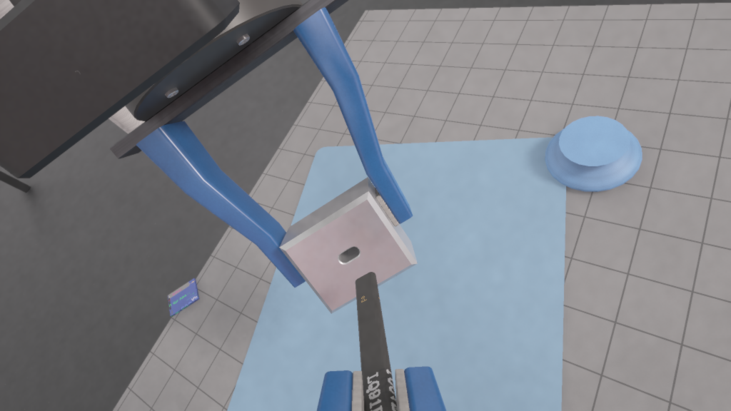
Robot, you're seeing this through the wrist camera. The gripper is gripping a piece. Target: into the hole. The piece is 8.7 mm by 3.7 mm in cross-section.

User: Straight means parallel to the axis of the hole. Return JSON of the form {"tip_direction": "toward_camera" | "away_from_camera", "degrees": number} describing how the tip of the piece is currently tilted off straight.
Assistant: {"tip_direction": "toward_camera", "degrees": 4}

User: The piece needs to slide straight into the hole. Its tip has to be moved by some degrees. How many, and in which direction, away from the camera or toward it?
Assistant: 4 degrees, away from the camera.

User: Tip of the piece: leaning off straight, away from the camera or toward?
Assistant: Toward

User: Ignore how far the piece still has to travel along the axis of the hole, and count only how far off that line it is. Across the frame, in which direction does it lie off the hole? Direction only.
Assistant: right

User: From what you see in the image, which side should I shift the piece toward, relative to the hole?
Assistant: The left

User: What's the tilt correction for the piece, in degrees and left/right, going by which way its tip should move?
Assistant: 3° right
